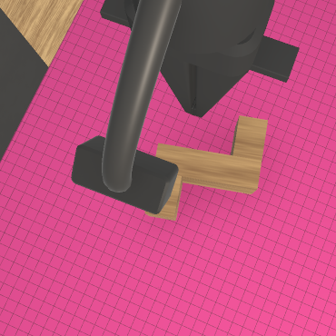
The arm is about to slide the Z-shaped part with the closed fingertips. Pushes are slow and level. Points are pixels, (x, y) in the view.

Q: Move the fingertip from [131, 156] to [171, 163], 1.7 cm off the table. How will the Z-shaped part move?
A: It slides along with almost no turn.
